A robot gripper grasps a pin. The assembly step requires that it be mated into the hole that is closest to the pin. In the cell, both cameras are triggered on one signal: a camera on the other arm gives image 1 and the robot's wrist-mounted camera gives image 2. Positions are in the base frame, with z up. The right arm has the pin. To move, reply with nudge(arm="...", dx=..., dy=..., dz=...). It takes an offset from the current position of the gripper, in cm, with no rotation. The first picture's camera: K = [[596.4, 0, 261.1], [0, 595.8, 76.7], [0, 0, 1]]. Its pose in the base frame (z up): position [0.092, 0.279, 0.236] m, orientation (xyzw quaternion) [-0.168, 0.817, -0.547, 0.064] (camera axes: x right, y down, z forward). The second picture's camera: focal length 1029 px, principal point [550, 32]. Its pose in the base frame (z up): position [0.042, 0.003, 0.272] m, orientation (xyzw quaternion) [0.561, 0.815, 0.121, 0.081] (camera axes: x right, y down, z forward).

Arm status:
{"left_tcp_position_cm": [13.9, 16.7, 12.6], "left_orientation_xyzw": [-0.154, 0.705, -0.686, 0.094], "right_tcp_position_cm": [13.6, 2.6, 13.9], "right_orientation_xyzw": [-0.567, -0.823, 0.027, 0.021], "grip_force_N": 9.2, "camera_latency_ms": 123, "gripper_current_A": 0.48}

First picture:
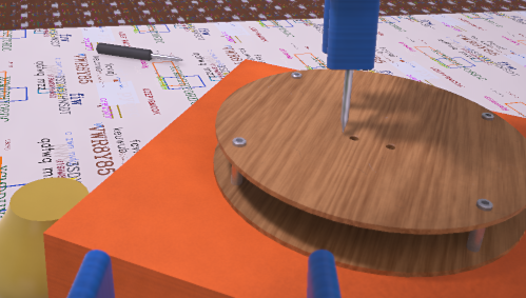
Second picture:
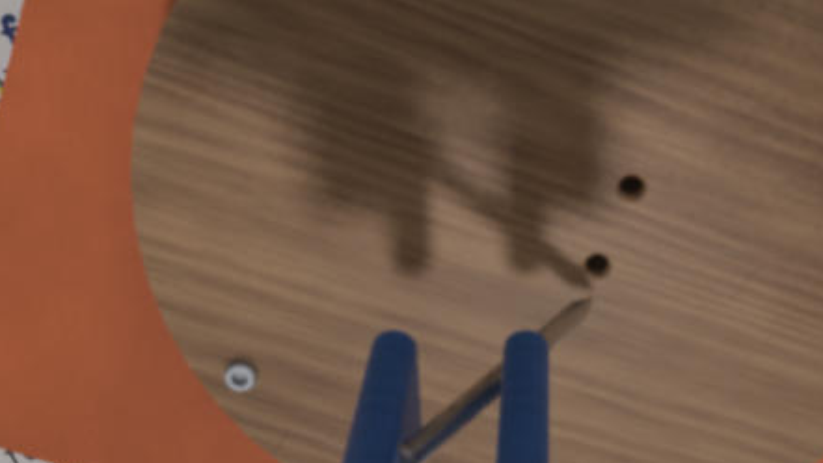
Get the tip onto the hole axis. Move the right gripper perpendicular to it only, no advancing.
nudge(arm="right", dx=-0.5, dy=-0.1, dz=0.0)
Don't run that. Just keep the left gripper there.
nudge(arm="left", dx=0.0, dy=0.0, dz=0.0)
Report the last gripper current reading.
0.48 A
